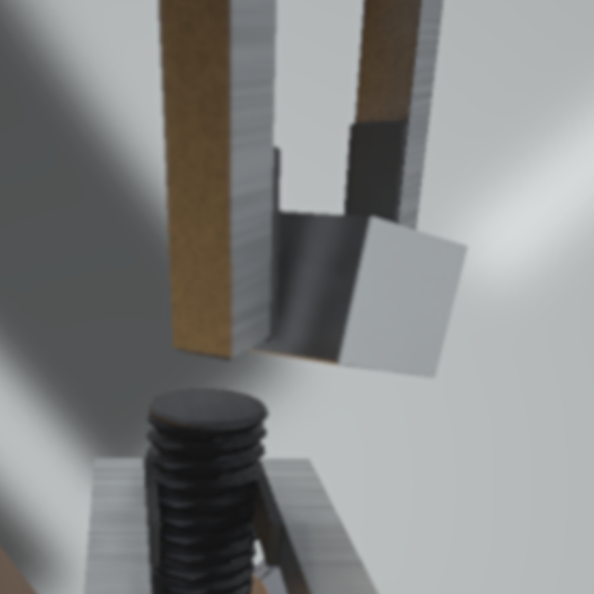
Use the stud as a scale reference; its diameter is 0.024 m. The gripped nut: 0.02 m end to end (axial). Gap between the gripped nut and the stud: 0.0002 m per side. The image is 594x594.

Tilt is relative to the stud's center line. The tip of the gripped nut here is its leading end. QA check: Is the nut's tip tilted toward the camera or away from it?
The tip is tilted 11° toward the camera.
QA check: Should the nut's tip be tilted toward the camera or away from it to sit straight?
The tip should be tilted 11° away from the camera.
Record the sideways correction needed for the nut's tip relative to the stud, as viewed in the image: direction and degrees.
Right, 6°
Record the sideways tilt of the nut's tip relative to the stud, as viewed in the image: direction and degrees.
Left, 6°
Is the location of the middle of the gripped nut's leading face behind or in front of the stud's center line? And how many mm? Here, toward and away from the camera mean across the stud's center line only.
7 mm in front
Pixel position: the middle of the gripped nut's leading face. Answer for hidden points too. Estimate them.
(299,356)
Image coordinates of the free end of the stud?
(207,403)
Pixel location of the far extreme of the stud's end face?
(211,388)
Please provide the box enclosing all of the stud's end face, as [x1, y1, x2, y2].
[151, 388, 264, 421]
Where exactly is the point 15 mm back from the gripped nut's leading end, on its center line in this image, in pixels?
(318,267)
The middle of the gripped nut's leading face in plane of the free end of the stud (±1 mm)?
no
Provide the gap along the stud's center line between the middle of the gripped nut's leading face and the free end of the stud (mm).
12
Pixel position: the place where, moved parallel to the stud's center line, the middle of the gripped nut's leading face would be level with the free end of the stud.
(293,419)
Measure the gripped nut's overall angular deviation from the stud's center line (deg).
13
